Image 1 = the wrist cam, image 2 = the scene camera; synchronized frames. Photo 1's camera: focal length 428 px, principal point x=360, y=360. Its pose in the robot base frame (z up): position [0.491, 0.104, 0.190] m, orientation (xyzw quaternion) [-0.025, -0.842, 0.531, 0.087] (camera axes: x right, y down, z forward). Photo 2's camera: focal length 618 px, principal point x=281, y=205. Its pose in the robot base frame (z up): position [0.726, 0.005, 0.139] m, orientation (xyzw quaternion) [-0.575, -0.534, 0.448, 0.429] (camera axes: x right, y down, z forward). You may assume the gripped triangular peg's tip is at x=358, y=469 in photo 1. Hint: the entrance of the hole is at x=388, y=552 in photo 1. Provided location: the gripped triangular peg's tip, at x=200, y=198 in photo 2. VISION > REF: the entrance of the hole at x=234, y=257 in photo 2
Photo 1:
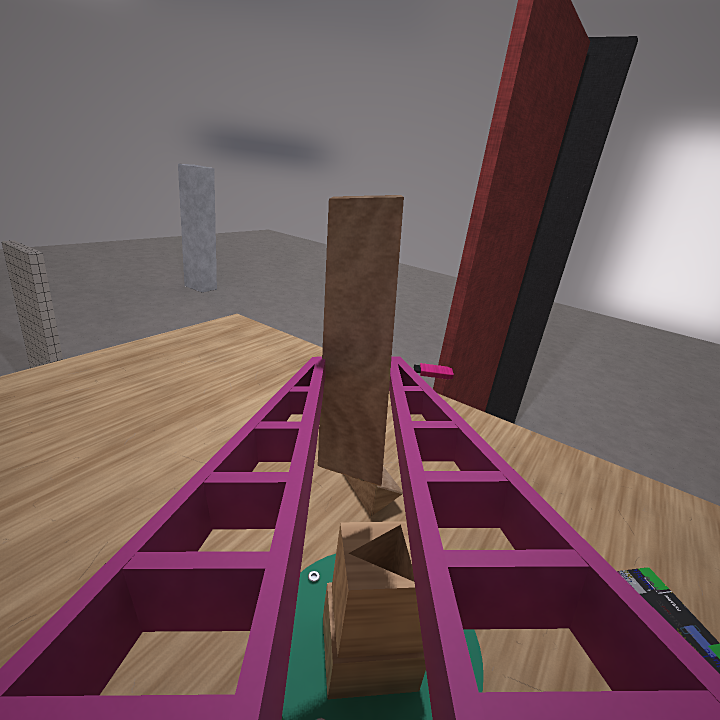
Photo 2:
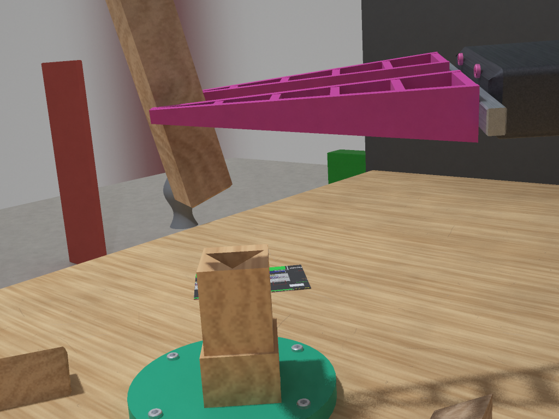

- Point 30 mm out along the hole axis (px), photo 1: x=400, y=495
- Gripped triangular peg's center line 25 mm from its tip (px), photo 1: x=362, y=408
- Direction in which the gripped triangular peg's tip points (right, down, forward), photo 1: [-0.06, 0.98, 0.21]
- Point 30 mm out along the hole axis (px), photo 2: x=229, y=195
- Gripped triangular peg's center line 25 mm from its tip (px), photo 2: x=181, y=144
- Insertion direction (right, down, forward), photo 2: [0.06, 0.97, 0.23]
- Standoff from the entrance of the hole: 32.6 mm
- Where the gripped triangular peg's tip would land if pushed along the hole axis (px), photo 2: x=206, y=269
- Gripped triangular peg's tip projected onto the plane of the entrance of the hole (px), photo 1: x=349, y=530
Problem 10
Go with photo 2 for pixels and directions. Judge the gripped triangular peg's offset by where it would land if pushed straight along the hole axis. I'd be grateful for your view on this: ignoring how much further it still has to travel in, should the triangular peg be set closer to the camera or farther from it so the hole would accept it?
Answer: farther
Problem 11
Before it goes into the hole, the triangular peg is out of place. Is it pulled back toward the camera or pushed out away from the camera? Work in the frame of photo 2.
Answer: Pulled back
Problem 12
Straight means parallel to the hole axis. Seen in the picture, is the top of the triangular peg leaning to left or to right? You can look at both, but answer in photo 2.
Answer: left
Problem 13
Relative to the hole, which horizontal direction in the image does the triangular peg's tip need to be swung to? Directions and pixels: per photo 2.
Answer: Left
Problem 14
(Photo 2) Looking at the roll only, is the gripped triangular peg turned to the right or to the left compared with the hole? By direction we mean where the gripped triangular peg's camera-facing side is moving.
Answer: Left
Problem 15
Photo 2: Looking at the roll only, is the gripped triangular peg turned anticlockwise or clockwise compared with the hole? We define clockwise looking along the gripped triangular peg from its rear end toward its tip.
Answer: Clockwise
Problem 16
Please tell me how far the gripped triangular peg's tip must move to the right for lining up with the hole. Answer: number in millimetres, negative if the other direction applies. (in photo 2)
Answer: 13.1
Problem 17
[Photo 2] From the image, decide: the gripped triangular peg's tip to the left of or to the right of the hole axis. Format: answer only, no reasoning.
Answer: Left
